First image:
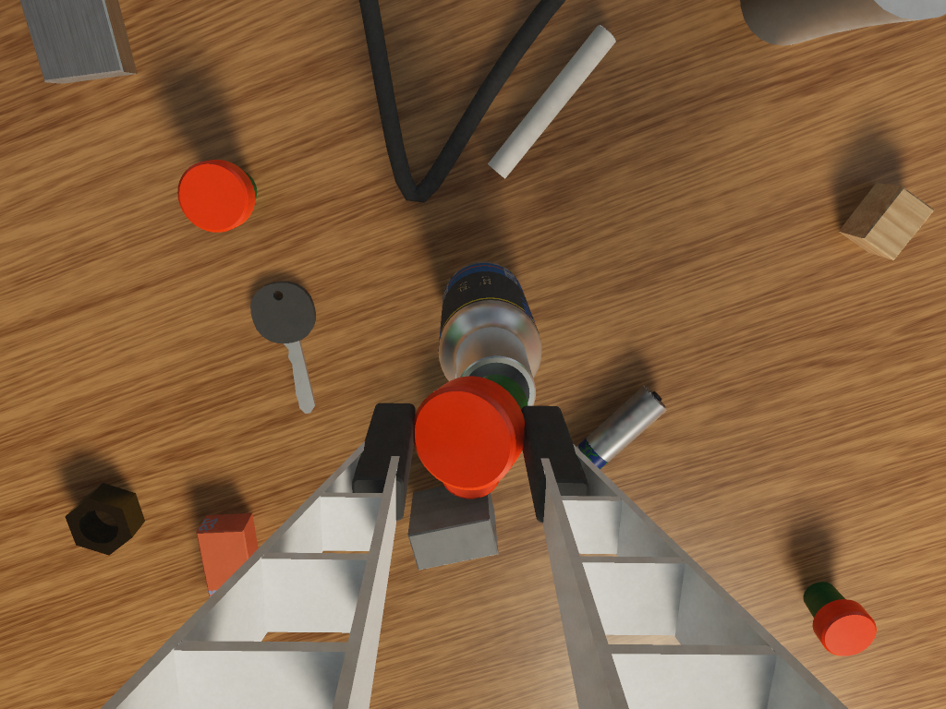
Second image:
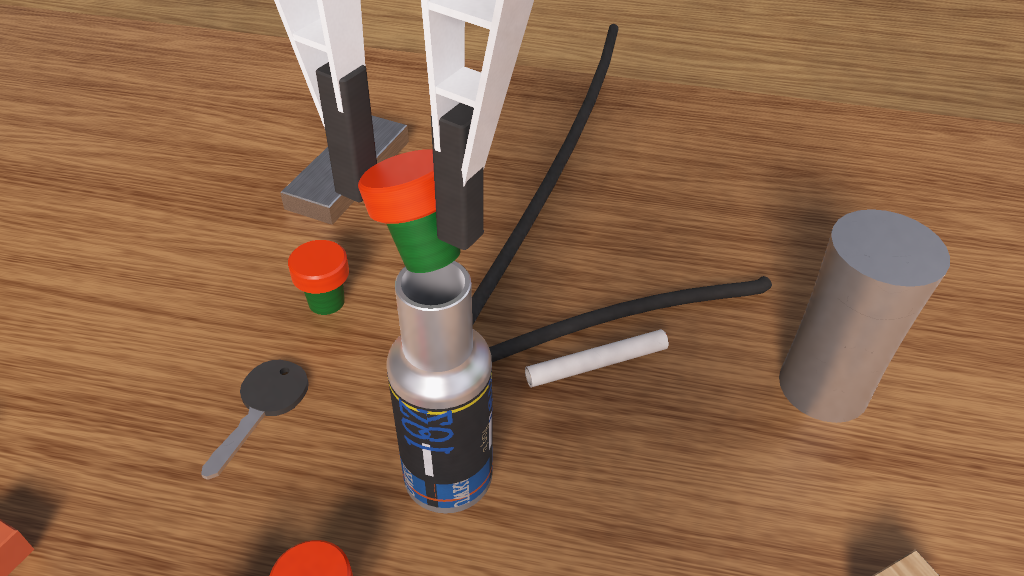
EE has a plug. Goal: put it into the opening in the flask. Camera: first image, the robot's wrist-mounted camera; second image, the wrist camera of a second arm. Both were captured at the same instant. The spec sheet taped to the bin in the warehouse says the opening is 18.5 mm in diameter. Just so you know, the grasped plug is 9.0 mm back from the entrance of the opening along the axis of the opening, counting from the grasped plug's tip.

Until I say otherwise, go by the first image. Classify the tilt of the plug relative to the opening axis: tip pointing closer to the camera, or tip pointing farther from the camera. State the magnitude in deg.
8° farther

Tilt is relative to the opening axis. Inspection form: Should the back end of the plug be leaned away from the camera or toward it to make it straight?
The back end should be leaned 8° away from the camera.

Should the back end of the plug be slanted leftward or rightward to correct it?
It should be slanted rightward.

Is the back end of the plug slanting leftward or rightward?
It slants leftward.

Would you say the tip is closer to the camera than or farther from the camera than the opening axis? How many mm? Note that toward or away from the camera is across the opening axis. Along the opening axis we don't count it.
0.8 mm closer

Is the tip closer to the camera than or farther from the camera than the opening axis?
closer

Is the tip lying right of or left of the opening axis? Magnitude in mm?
0.2 mm right

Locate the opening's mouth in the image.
(496,394)

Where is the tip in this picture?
(498,404)

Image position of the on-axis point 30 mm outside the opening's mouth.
(502,442)

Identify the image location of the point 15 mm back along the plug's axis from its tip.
(479,422)

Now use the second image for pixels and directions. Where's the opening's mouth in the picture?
(433,281)

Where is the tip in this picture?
(433,257)

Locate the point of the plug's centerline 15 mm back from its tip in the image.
(416,210)

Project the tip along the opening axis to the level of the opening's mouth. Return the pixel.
(434,280)

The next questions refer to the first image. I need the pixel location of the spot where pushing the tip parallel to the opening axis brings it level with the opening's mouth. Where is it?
(496,391)

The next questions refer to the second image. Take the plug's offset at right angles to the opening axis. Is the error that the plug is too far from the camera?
Yes
